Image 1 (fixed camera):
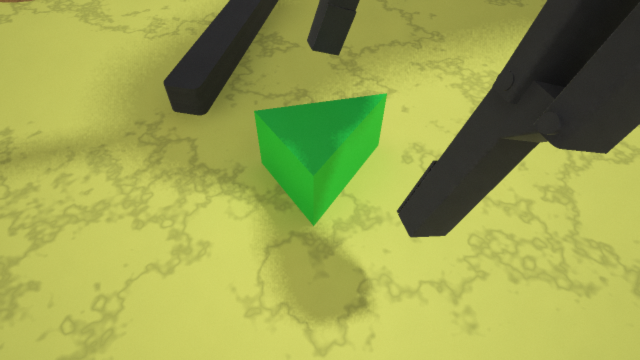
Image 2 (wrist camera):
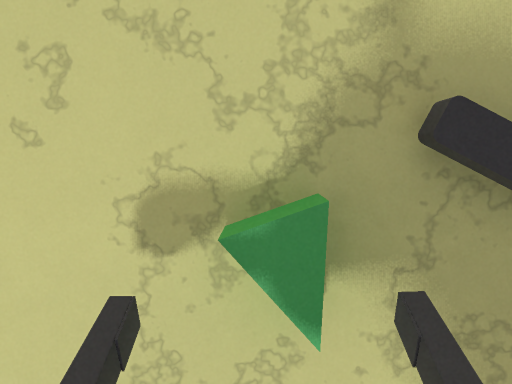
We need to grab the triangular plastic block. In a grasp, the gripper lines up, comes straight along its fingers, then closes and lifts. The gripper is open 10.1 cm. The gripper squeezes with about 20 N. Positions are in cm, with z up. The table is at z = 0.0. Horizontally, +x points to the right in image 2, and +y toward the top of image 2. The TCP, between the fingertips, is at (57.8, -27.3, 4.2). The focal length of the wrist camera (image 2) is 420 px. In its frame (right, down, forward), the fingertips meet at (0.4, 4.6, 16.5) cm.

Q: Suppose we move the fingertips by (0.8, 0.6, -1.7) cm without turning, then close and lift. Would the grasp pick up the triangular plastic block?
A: Yes.
